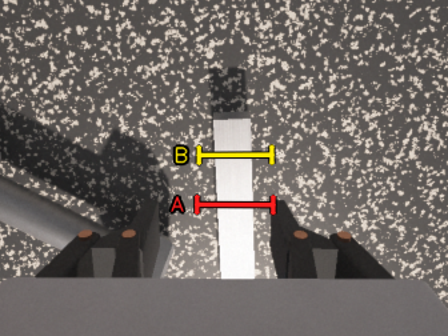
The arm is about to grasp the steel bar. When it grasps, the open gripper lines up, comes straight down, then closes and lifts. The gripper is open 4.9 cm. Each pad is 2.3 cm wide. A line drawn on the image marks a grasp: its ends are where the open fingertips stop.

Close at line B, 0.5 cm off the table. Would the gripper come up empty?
No
